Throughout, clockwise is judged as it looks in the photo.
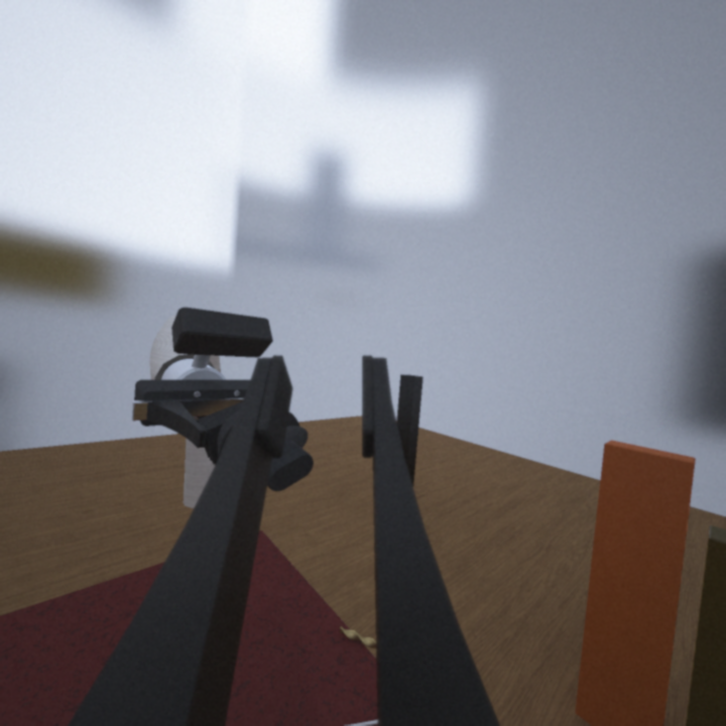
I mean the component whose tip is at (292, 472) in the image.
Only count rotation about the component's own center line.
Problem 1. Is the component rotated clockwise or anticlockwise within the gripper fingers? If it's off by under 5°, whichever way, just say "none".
Anticlockwise
